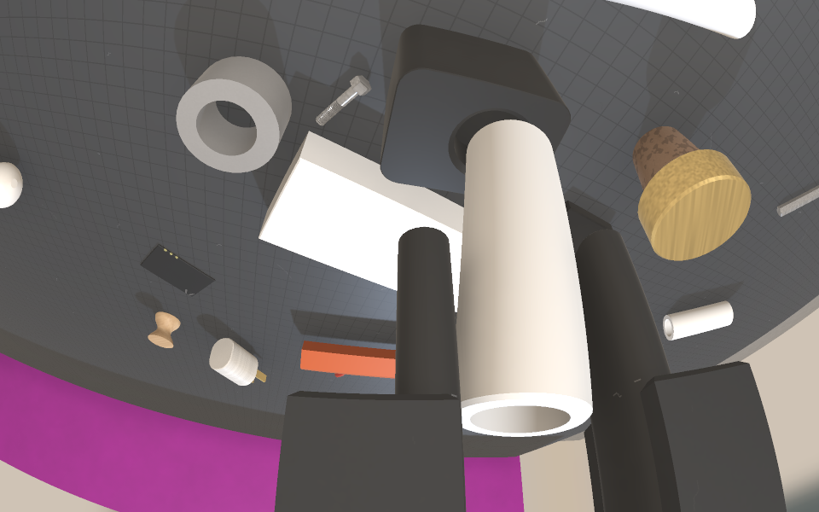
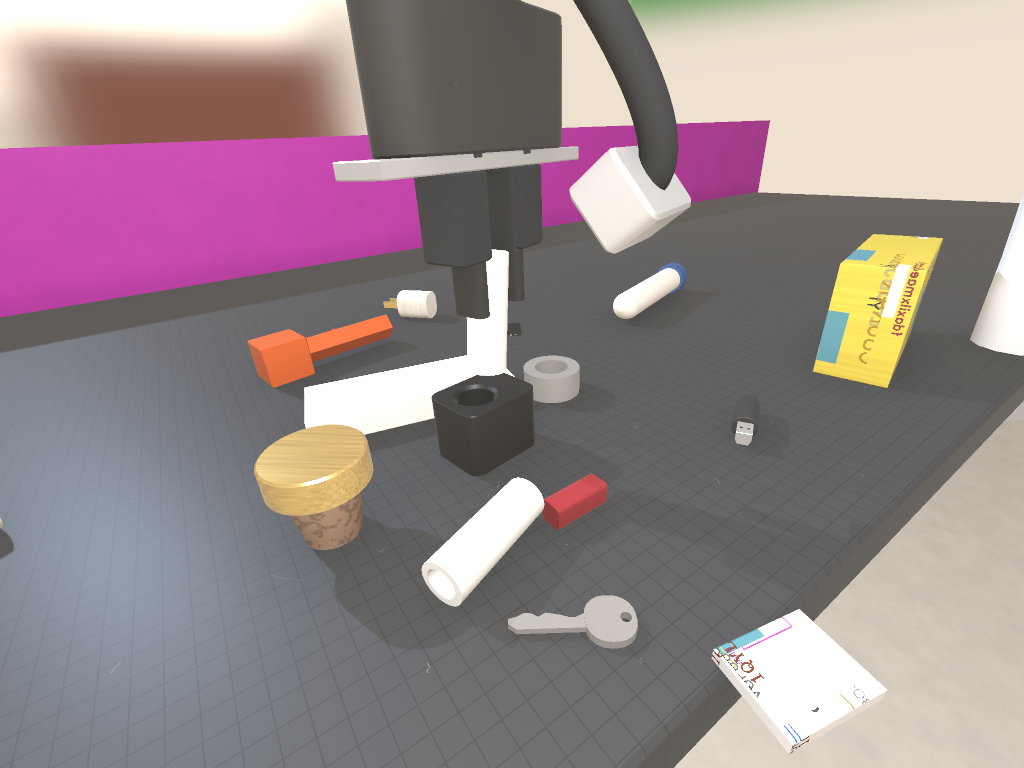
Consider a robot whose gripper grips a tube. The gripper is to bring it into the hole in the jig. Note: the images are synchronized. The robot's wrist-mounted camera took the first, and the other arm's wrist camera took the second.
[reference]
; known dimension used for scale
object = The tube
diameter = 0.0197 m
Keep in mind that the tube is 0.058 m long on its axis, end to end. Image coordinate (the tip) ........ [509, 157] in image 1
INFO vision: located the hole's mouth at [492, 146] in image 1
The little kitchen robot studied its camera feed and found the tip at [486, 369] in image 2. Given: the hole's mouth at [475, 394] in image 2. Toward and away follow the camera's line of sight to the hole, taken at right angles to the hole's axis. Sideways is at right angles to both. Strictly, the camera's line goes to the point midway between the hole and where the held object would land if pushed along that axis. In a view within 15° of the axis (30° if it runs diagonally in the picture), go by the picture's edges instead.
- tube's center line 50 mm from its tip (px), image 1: [520, 370]
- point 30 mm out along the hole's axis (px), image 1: [513, 227]
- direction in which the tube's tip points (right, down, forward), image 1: [0.13, -0.77, 0.63]
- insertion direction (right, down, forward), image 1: [0.00, -0.78, 0.63]
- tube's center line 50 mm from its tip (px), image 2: [487, 267]
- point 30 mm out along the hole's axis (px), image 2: [470, 341]
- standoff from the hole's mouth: 16.9 mm
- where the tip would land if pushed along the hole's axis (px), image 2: [489, 398]
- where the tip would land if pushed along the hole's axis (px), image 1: [497, 118]

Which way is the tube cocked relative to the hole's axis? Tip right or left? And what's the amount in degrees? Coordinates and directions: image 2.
left, 5°

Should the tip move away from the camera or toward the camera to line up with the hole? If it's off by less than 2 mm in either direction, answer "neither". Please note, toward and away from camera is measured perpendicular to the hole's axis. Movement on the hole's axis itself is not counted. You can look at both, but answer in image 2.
away

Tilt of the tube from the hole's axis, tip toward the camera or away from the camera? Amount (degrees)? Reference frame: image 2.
toward, 6°

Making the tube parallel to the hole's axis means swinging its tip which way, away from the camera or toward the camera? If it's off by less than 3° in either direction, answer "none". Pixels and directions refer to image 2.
away

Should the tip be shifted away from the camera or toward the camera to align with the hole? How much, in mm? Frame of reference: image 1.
away, 8.4 mm

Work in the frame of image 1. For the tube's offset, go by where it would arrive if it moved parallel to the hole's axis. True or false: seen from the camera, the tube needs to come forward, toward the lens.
False
